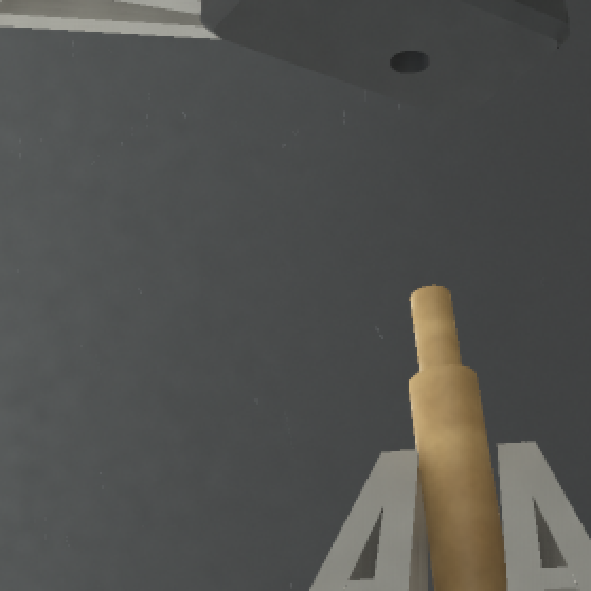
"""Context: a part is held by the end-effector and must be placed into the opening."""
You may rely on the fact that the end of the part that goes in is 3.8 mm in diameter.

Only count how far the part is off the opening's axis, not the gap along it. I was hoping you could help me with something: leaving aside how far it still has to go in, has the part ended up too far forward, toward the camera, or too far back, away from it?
forward
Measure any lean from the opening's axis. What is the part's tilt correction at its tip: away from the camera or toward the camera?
The tip needs 5° toward the camera.
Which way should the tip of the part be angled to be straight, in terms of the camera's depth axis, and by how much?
Toward the camera, 5°
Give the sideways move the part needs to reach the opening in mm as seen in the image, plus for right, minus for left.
-0.7 mm
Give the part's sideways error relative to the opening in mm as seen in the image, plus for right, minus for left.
+0.7 mm
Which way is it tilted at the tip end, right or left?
left
